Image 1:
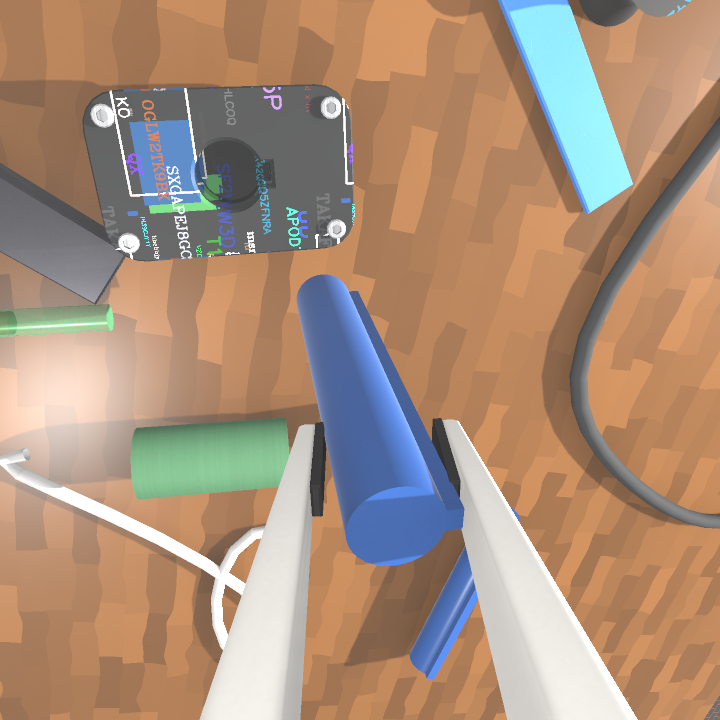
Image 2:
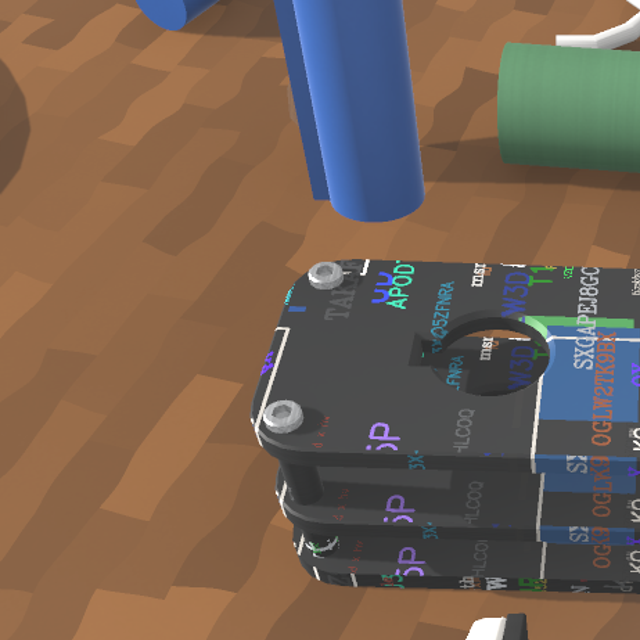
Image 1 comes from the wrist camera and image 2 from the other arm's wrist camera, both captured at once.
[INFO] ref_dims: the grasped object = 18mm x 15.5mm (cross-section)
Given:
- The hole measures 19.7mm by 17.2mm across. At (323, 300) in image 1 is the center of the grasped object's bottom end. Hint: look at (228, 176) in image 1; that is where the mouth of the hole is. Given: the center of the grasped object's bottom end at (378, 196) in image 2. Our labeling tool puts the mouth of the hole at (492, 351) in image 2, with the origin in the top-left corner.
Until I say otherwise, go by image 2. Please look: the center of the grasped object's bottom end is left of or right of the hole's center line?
Left
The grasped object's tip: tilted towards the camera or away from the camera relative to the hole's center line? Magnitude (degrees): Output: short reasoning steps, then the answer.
Tip at (378, 196)
30 mm back along its center line: (351, 20)
If it were straight, that would be at (346, 24)
The difference has a component of 4.6 px away from the camera
At about 3.37 px/mm, that's 4.6 / 3.37 = 1.4 mm
Its tail end leans asin(1.4 / 30) = 3° that way, so its tip points towards the camera
=> Towards, 3°
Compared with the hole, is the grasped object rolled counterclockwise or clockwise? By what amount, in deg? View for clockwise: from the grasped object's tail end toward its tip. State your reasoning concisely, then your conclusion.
Across its tip, its midline runs from (323, 193) to (432, 198)
Matched to the hole, that would run from (323, 193) to (432, 198)
So it's rolled about 0°
=> 0°
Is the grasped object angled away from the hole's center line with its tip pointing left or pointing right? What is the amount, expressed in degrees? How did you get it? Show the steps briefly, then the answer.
Tip at (378, 196)
30 mm back along its center line: (351, 20)
If it were straight, that would be at (346, 24)
The difference has a component of 4.6 px right
At about 6.92 px/mm, that's 4.6 / 6.92 = 0.7 mm
Its tail end leans asin(0.7 / 30) = 1° that way, so its tip points left
=> Left, 1°
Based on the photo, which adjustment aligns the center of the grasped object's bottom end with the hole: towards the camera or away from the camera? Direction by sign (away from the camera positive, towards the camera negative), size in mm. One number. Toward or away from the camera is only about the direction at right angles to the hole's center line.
-39.6
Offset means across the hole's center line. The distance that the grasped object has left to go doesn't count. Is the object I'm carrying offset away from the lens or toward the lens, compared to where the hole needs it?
It's offset away from the lens.
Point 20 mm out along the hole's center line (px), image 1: (226, 186)
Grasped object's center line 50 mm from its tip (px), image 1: (350, 384)
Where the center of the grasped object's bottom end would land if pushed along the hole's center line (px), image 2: (379, 203)
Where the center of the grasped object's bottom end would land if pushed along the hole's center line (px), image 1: (322, 298)
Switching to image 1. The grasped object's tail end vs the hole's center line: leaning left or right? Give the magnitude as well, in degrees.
Left, 1°
